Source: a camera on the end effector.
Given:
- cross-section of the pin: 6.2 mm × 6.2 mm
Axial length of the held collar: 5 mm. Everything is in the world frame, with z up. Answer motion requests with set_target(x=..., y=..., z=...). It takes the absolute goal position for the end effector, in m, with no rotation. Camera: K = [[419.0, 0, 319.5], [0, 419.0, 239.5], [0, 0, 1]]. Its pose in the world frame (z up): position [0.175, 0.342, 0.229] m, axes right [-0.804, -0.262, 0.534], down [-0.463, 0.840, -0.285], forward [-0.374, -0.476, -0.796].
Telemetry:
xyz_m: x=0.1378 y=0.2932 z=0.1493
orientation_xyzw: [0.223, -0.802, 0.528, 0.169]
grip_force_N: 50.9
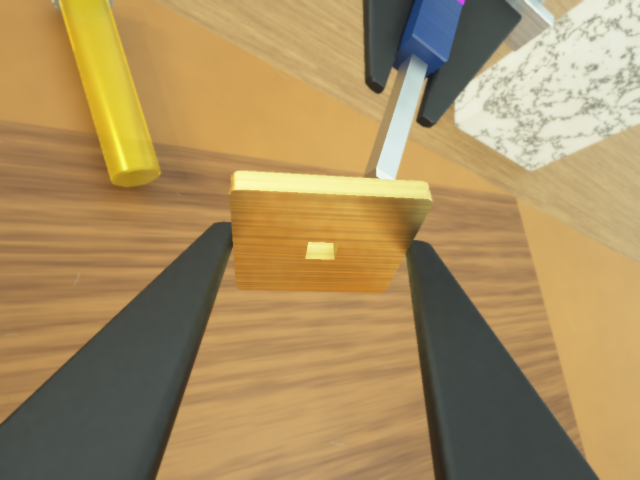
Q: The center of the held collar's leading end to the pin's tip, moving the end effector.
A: set_target(x=0.1269, y=0.2708, z=0.1507)
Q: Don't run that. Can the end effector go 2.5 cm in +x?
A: set_target(x=0.1628, y=0.2932, z=0.1493)
